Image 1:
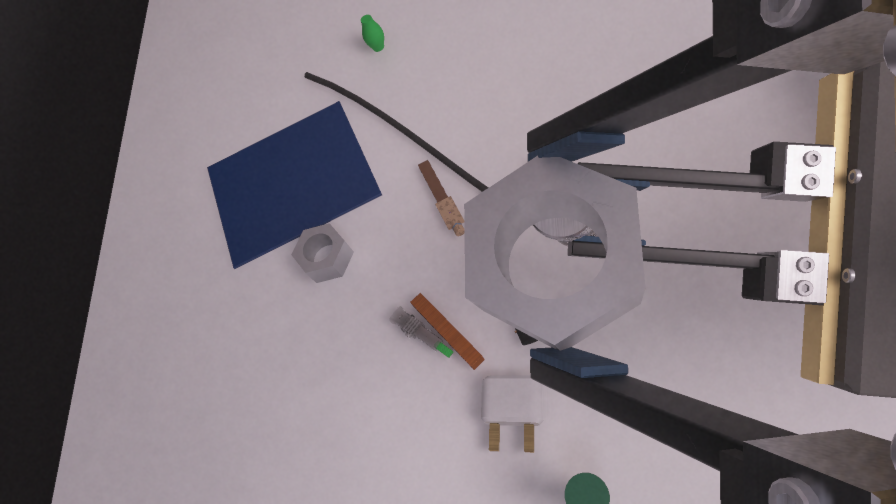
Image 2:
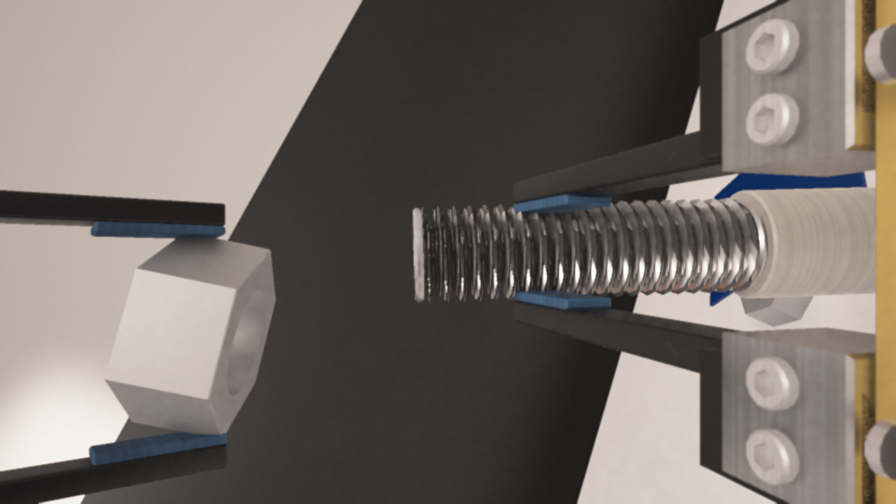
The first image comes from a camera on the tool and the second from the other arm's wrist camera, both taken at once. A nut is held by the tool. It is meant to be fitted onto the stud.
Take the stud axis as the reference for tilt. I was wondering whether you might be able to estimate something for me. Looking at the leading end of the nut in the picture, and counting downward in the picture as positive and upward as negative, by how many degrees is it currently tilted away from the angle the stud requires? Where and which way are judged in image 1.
+14°
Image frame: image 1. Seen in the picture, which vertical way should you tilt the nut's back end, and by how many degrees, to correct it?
Down, 14°
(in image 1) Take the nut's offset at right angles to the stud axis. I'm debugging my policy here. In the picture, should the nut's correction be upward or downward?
Upward
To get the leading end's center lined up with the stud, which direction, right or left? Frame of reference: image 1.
left
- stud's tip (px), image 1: (560,202)
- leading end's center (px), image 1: (557,264)
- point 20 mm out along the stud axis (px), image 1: (554,196)
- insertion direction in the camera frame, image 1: [0.28, 0.00, 0.96]
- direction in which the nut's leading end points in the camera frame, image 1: [0.26, 0.25, 0.93]
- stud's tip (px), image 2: (414,255)
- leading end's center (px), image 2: (247,342)
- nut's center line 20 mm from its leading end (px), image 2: (161,324)
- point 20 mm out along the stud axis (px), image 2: (331,258)
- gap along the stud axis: 39.4 mm
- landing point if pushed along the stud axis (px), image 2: (417,335)
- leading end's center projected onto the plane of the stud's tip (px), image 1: (569,262)
